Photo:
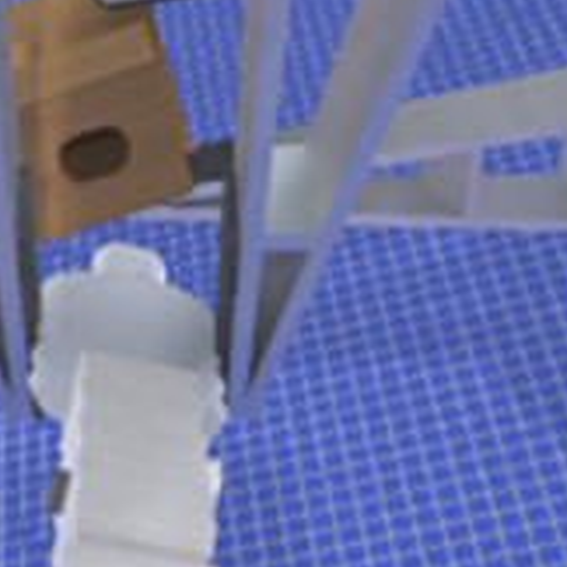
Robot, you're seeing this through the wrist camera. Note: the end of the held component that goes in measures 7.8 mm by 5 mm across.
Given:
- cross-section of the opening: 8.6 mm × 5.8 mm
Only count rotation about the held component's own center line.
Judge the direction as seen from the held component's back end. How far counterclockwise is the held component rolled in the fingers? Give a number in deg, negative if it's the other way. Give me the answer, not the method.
-13.3
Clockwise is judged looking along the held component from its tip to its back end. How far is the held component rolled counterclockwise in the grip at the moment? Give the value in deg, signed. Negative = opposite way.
13.3
